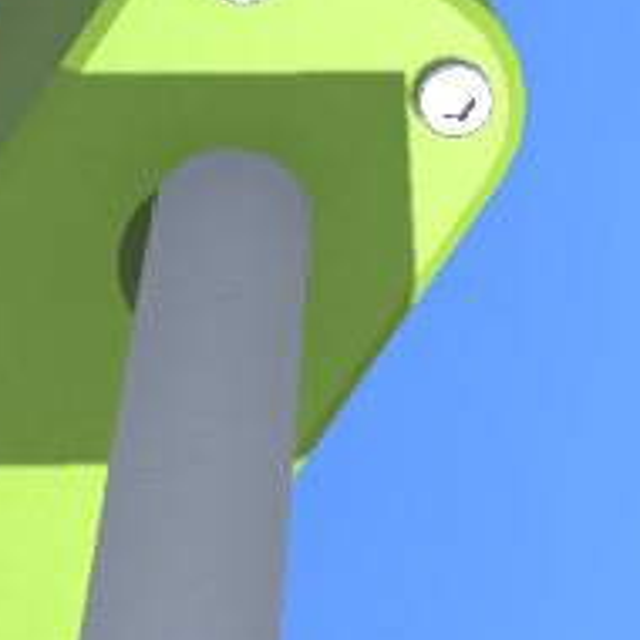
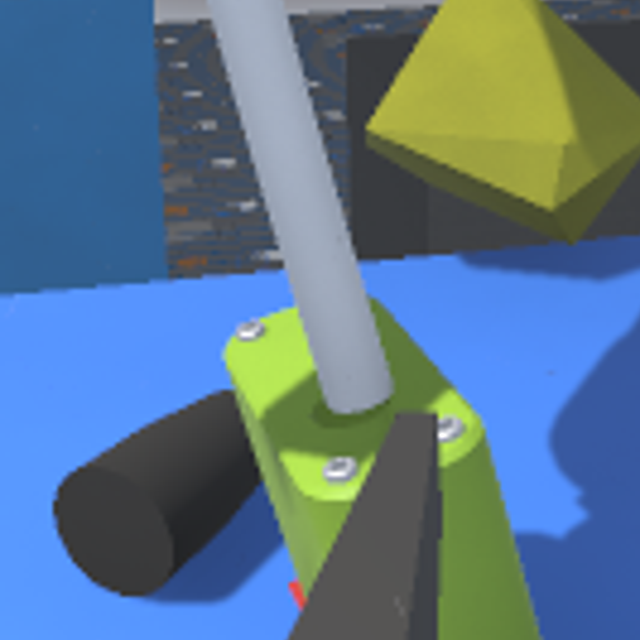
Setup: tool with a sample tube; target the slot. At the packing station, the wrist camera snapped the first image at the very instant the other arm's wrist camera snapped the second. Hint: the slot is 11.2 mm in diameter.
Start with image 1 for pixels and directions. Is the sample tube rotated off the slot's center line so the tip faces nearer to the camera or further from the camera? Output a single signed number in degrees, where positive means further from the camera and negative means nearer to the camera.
-6
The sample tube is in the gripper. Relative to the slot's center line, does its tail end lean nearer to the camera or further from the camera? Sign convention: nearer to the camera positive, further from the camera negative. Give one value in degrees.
-6
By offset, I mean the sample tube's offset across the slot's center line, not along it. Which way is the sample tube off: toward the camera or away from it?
Toward the camera, 3.4 mm.
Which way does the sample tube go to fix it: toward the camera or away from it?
Away from the camera, 3.4 mm.
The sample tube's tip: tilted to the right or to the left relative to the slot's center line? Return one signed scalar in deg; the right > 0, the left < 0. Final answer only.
7
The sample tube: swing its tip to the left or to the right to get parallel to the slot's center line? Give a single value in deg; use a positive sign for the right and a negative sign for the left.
-7
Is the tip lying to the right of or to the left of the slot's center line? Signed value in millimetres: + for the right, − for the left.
1.7
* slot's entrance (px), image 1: (211, 263)
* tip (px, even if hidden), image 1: (231, 215)
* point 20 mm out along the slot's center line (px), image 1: (228, 368)
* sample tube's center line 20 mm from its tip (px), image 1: (214, 357)
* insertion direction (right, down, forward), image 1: [0.00, -0.25, 0.97]
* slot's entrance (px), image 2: (350, 406)
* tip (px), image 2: (361, 399)
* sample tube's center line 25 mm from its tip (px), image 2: (309, 225)
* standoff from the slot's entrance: 2.3 mm
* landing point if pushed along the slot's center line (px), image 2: (365, 414)
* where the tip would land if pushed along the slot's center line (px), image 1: (229, 205)
